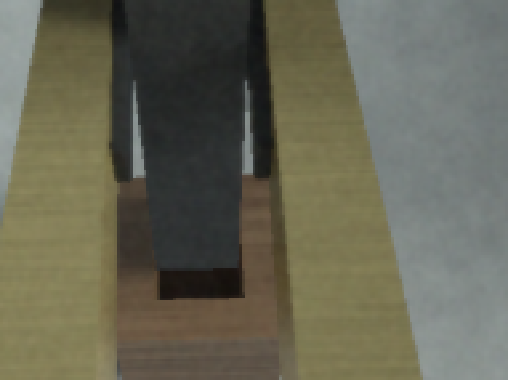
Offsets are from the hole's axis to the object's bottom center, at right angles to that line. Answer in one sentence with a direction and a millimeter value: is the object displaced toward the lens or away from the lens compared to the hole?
It is displaced 1 mm away from the lens.
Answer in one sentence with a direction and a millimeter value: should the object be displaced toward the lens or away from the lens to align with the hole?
It should be displaced 1 mm toward the lens.
